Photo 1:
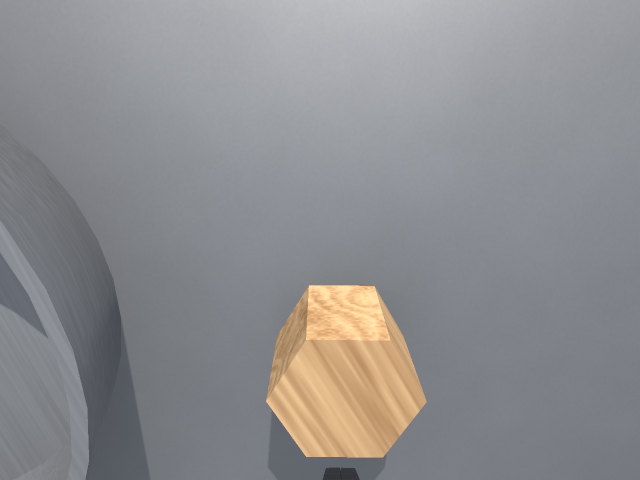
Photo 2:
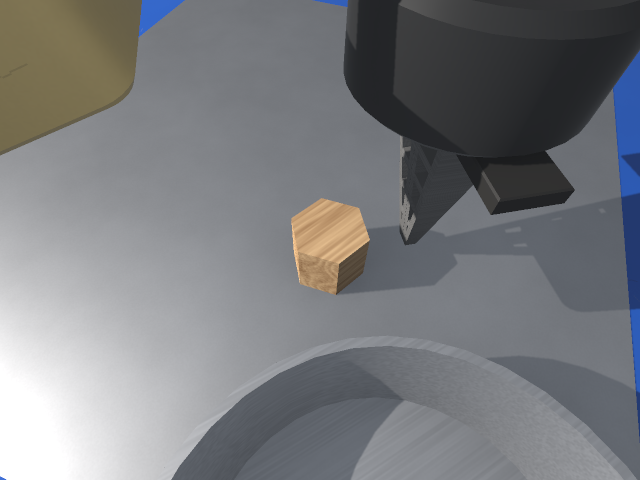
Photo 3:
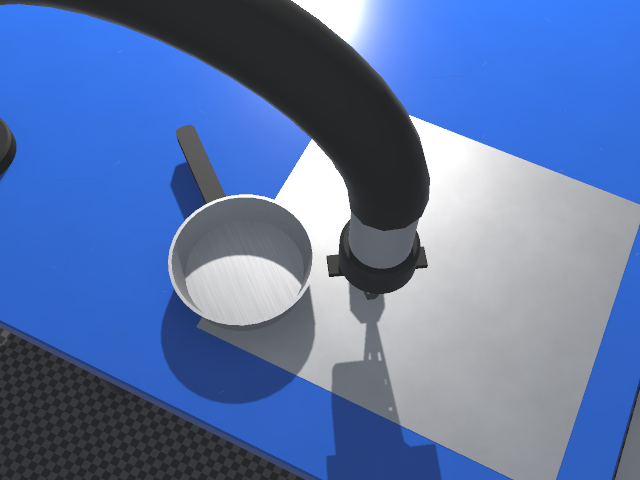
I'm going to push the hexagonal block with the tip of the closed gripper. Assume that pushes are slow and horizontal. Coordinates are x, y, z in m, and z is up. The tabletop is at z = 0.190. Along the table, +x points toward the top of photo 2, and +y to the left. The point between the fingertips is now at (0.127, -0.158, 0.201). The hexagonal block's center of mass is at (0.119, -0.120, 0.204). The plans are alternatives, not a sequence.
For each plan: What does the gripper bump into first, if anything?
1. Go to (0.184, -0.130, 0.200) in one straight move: Nothing
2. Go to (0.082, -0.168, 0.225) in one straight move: Nothing
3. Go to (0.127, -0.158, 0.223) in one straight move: Nothing
